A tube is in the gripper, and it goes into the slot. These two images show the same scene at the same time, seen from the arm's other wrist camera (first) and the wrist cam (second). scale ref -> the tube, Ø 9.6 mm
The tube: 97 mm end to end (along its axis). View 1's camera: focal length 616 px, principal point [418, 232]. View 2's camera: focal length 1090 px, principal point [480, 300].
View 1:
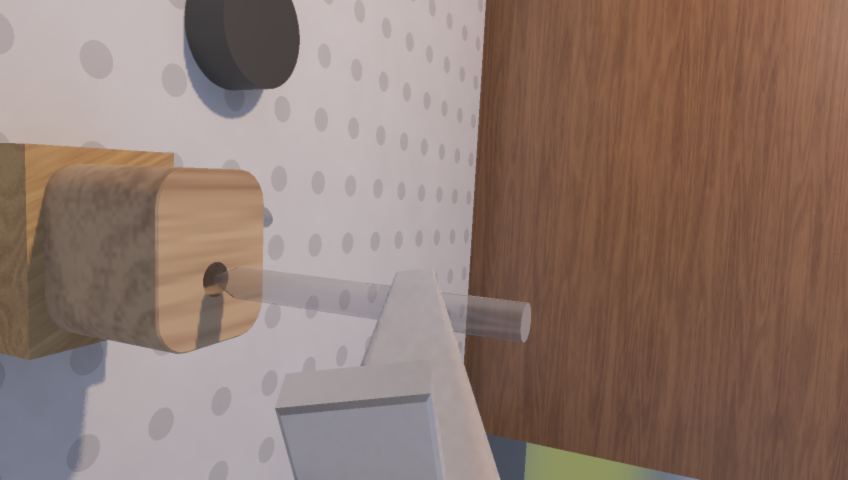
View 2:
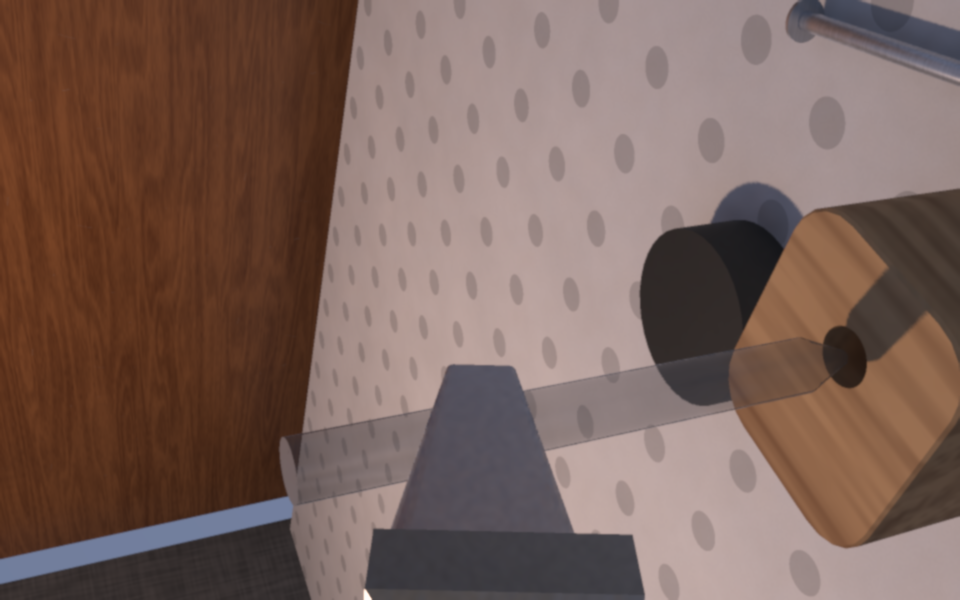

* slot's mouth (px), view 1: [216, 279]
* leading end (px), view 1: [216, 279]
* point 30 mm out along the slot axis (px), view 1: [296, 290]
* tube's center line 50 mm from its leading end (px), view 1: [357, 299]
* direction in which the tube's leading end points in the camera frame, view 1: [-0.91, -0.08, 0.41]
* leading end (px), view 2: [843, 357]
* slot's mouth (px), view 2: [844, 357]
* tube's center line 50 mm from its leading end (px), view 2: [588, 409]
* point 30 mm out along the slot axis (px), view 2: [697, 387]
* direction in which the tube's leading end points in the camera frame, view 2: [0.91, -0.14, 0.38]
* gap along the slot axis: 0.2 mm
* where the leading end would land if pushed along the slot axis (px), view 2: [844, 356]
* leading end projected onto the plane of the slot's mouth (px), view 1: [216, 279]
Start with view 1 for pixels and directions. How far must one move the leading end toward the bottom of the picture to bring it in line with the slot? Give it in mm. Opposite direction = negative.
0.0
